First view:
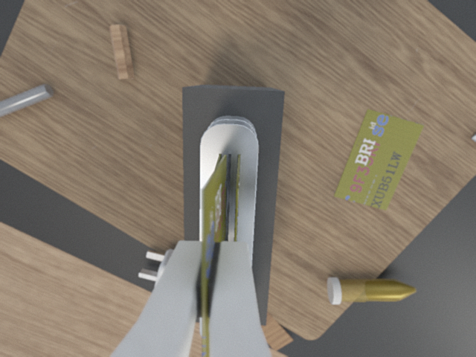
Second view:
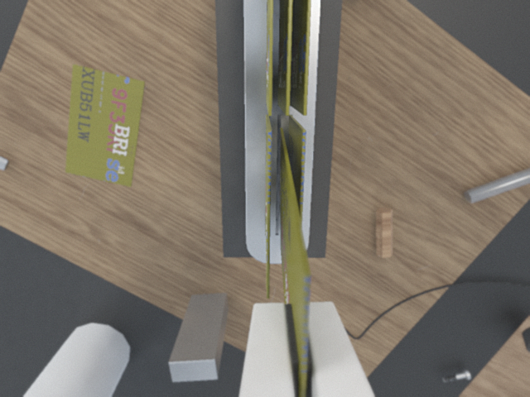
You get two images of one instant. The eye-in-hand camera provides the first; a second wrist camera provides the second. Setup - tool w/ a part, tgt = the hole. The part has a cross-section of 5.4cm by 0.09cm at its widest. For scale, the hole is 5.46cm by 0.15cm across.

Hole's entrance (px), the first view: [228, 204]
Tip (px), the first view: [225, 210]
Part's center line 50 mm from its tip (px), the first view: [217, 249]
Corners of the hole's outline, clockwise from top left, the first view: [228, 155], [231, 155], [228, 249], [225, 248]
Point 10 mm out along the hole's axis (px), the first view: [227, 211]
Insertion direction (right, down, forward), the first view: [0.02, -0.30, 0.96]
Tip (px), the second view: [281, 193]
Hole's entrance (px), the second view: [278, 178]
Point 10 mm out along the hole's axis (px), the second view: [279, 184]
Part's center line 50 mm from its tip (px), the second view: [289, 271]
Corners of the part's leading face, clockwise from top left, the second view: [280, 131], [282, 131], [282, 247], [280, 247]
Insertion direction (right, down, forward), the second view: [0.00, -0.30, 0.95]
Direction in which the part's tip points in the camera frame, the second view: [0.00, -0.44, 0.90]
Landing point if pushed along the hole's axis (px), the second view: [279, 184]
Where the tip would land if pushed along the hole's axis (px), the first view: [226, 199]
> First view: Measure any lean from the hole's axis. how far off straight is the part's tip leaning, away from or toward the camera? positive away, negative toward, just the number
+8°
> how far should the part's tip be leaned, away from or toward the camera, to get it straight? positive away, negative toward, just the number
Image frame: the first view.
-8°
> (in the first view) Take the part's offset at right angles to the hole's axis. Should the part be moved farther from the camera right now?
Yes
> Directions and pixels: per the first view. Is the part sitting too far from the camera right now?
No
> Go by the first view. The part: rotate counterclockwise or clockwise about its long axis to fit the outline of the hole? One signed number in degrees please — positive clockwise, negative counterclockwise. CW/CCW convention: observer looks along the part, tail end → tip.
2
